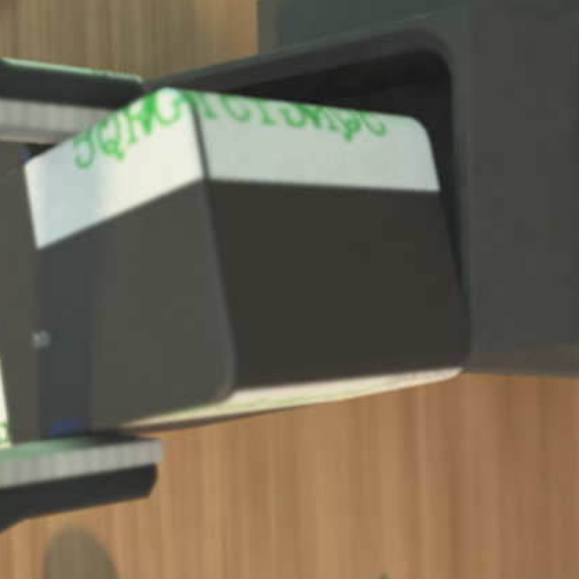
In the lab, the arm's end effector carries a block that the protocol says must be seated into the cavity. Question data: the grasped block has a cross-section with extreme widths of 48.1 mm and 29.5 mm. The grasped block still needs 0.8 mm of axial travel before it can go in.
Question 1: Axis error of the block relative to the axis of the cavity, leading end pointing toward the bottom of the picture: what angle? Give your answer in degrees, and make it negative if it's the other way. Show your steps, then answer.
Leading end at [286, 288]
30 mm back along its center line: [99, 293]
If it were straight, that would be at [99, 293]
The difference has a component of 0.0 px toward the top of the picture
At about 9.28 px/mm, that's 0.0 / 9.28 = 0.0 mm
Its rear end leans asin(0.0 / 30) = 0° that way
Answer: 0

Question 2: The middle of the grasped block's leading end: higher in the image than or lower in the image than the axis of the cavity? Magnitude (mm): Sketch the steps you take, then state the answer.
Leading end at [286, 288], cavity at [273, 199]
Gap along the axis ≈ 0.8 mm
Pushed straight in, it lands at [291, 287]
Its miss has a component of 88.7 px toward the bottom of the picture
Scale that way ≈ 8.0 px/mm
Offset = 88.7 / 8.0 = 11.1 mm
Answer: 11.1 mm lower

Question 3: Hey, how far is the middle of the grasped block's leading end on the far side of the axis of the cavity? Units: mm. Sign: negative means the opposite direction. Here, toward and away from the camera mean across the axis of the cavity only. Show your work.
Leading end at [286, 288], cavity at [273, 199]
Gap along the axis ≈ 0.8 mm
Pushed straight in, it lands at [291, 287]
Its miss has a component of 18.7 px nearer to the camera
Scale that way ≈ 6.05 px/mm
Offset = 18.7 / 6.05 = 3.1 mm
Answer: -3.1

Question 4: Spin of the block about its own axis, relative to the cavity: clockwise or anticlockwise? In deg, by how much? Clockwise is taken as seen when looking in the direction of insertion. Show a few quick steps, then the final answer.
Across its leading end, its midline runs from [266, 177] to [308, 402]
Matched to the cavity, that would run from [284, 172] to [289, 403]
So it's rolled about 12° anticlockwise
Answer: 12 deg anticlockwise

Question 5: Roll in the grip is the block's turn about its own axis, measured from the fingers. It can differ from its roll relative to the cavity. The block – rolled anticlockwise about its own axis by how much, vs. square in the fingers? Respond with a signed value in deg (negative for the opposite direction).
12

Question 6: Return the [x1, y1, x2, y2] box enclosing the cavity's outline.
[141, 39, 446, 322]

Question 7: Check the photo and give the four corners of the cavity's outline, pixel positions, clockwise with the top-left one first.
[141, 104], [440, 39], [446, 322], [146, 320]

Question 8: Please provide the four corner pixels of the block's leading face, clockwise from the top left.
[145, 227], [421, 112], [474, 368], [179, 427]

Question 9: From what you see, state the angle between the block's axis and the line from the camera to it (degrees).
42

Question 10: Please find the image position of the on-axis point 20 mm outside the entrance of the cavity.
[155, 193]

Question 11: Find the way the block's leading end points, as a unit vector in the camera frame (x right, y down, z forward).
[0.78, -0.03, 0.62]

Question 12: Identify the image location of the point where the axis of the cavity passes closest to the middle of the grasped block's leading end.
[269, 198]
